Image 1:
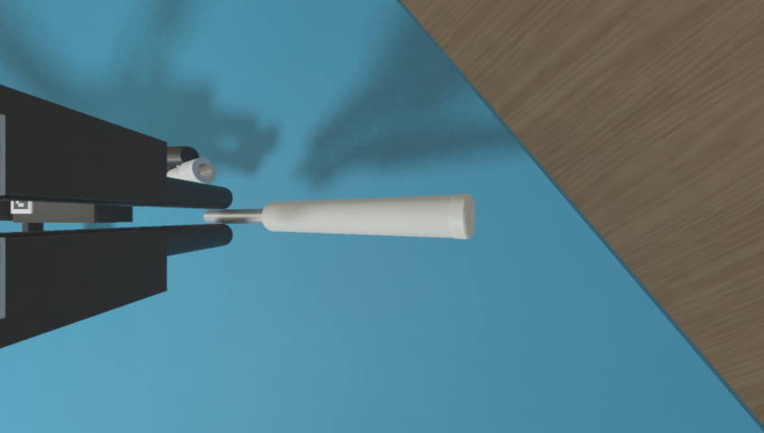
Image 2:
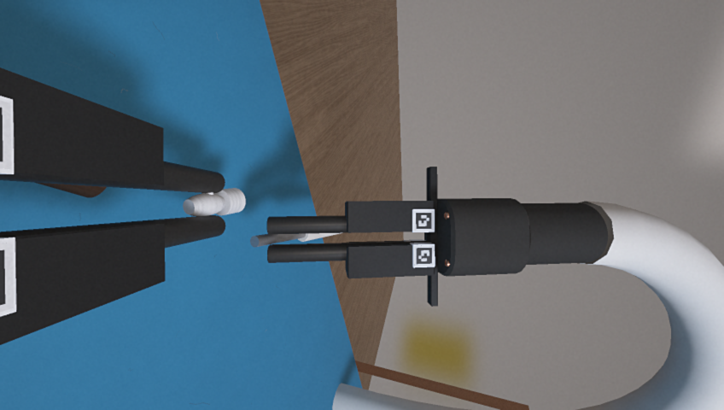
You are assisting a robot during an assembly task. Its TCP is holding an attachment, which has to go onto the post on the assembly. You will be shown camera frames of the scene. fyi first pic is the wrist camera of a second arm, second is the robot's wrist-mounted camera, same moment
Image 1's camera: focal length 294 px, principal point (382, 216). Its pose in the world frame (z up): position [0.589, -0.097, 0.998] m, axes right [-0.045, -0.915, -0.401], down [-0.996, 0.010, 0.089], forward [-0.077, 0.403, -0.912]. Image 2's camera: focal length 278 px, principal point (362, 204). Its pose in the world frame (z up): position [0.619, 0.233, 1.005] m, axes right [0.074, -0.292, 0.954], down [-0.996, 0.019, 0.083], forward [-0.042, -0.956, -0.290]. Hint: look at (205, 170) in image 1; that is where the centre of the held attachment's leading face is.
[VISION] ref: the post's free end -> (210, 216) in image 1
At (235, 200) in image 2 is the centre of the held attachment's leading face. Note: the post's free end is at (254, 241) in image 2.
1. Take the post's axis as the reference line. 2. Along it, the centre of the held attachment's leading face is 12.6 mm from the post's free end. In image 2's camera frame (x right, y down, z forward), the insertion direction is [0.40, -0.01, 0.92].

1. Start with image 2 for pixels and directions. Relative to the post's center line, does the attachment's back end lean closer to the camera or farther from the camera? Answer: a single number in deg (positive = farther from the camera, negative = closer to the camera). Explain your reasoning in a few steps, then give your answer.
If it were straight, the attachment would be seen about 48° from end-on
It's seen about 43° from end-on
Its back end leans 48 - 43 = 5° closer to the camera, so its leading end points farther from the camera
Answer: -5
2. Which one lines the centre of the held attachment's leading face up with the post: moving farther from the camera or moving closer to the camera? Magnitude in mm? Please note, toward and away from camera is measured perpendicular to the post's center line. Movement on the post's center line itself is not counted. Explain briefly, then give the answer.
Image 2: leading end at (235, 200), post at (254, 241)
Image 1: leading end at (205, 170), post at (210, 216)
Let g be the gap along the axis, d the offset away from image 2's camera, and s the offset downward in image 2
s ≈ -29.3 mm
In image 2 it looks 7.8 mm out along the axis: 0.71 g + 0.7 d + 0.07 s = 7.8
In image 1 it looks 3.0 mm out along the axis: 0.49 g - 0.87 d + 0.07 s = 3.0
Solving: g = 12.6 mm, d = 1.3 mm
Answer: closer, 1.3 mm
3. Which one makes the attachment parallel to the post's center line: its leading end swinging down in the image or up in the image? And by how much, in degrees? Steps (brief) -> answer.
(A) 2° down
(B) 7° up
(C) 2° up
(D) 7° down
Leading end at (235, 200)
30 mm back along its center line: (196, 205)
If it were straight, that would be at (192, 199)
The difference has a component of 6.5 px down in the image
At about 1.76 px/mm, that's 6.5 / 1.76 = 3.7 mm
Its back end leans asin(3.7 / 30) = 7° that way, so its leading end points up in the image
Answer: D
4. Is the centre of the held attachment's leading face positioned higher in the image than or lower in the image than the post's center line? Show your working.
Leading end at (235, 200), post at (254, 241)
Gap along the axis ≈ 12.6 mm
Pushed straight on, it lands at (250, 200)
Its miss has a component of 41.5 px up in the image
Scale that way ≈ 1.42 px/mm
Offset = 41.5 / 1.42 = 29.2 mm
Answer: higher
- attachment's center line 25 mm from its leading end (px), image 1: (180, 177)
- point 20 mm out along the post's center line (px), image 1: (192, 216)
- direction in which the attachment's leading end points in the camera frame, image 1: [0.90, -0.12, -0.42]
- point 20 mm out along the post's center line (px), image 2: (230, 245)
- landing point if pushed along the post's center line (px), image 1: (216, 168)
